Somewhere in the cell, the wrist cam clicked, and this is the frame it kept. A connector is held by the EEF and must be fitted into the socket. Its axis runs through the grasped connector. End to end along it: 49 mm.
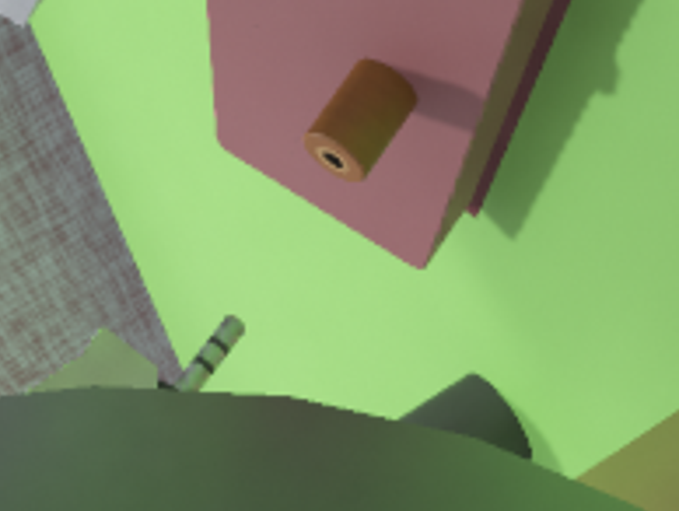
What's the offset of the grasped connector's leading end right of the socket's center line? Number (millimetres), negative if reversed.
2.3
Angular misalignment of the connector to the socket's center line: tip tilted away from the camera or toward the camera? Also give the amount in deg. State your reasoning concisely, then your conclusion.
If it were straight, the connector would be seen about 76° from end-on
It's seen about 73° from end-on
Its tail end leans 76 - 73 = 3° toward the camera, so its tip points away from the camera
Answer: 3 degrees away
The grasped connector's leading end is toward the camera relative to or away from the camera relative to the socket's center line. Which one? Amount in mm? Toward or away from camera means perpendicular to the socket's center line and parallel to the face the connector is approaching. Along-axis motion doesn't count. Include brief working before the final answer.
Tip at (237, 321), socket at (333, 159)
Gap along the axis ≈ 31.9 mm
Pushed straight in, it lands at (361, 145)
Its miss has a component of 28.1 px toward the camera
Scale that way ≈ 2.62 px/mm
Offset = 28.1 / 2.62 = 10.7 mm
Answer: 10.7 mm toward
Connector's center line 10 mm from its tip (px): (195, 376)
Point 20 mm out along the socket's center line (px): (259, 262)
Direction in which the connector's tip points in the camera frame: [0.58, -0.77, 0.25]
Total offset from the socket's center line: 11.0 mm
